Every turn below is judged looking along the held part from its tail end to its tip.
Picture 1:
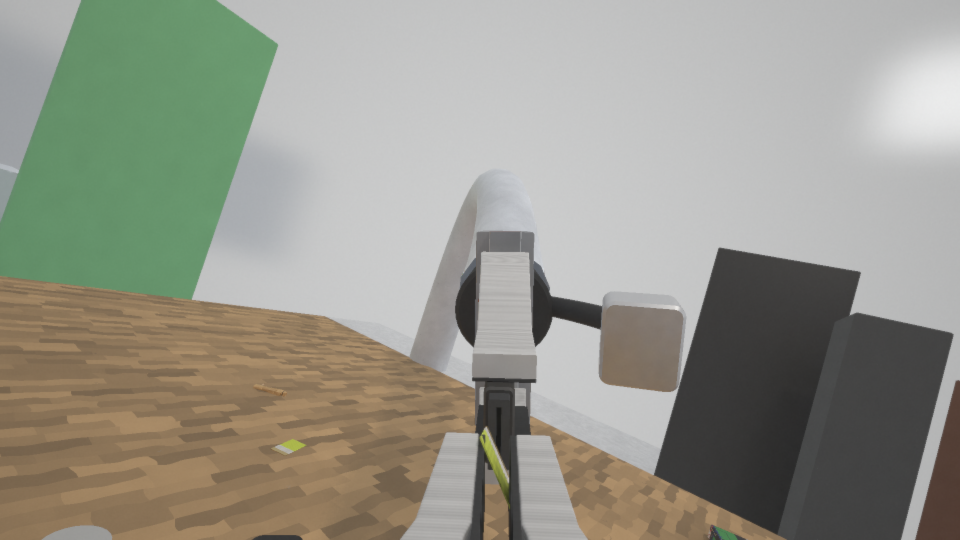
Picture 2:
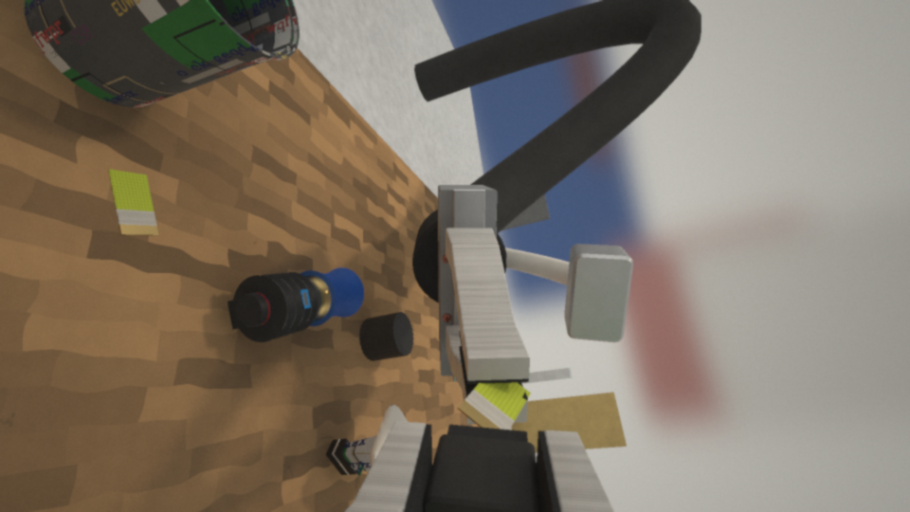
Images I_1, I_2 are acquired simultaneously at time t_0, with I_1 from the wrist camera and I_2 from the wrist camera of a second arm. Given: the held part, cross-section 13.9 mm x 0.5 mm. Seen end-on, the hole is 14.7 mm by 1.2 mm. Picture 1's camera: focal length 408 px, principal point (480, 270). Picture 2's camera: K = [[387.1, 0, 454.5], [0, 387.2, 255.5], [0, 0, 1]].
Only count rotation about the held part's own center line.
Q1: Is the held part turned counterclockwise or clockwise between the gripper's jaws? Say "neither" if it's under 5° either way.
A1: counterclockwise
